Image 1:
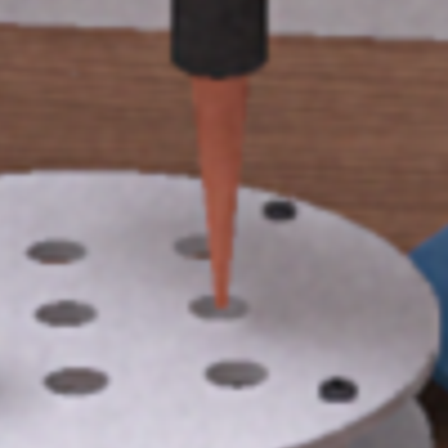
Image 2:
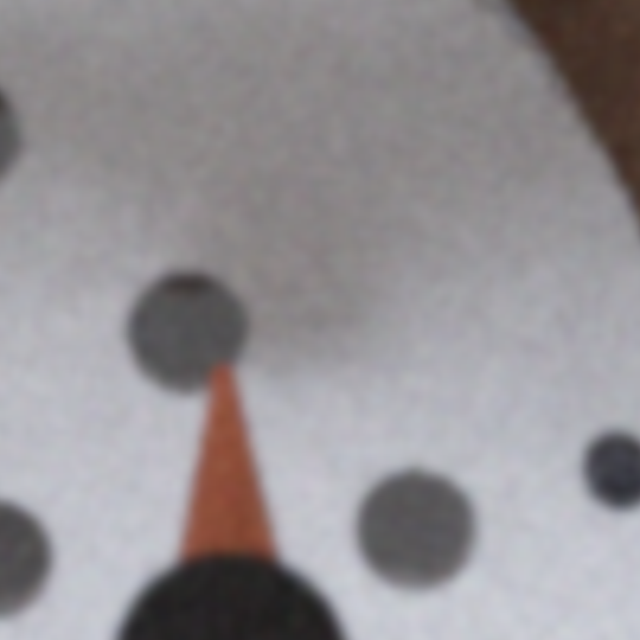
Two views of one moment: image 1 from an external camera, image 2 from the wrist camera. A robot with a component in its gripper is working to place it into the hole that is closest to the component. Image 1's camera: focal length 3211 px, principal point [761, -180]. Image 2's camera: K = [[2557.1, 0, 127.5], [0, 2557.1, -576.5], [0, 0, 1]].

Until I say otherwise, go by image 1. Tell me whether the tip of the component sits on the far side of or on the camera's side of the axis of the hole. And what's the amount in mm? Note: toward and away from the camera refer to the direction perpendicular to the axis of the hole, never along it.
camera's side, 4.3 mm

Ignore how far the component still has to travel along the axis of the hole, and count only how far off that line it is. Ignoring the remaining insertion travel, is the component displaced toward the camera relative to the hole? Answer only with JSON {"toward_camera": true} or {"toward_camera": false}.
{"toward_camera": true}

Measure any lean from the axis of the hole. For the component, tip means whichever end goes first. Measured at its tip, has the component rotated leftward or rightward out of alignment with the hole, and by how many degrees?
Rightward, 2°

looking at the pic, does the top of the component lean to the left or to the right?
left

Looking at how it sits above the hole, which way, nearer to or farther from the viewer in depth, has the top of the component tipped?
Toward the viewer

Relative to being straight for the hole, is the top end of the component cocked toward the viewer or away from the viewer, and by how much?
Toward the viewer, 2°

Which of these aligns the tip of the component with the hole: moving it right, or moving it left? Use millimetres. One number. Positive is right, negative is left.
-0.4
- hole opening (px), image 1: [218, 307]
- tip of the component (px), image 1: [221, 306]
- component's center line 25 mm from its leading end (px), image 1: [220, 177]
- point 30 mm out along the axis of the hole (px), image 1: [224, 151]
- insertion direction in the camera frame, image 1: [-0.08, 0.96, 0.27]
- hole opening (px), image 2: [187, 333]
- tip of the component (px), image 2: [223, 375]
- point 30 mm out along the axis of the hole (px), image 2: [187, 472]
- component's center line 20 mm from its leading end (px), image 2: [226, 482]
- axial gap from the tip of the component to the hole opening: 2.3 mm
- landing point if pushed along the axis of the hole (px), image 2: [223, 366]
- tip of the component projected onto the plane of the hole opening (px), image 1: [220, 318]
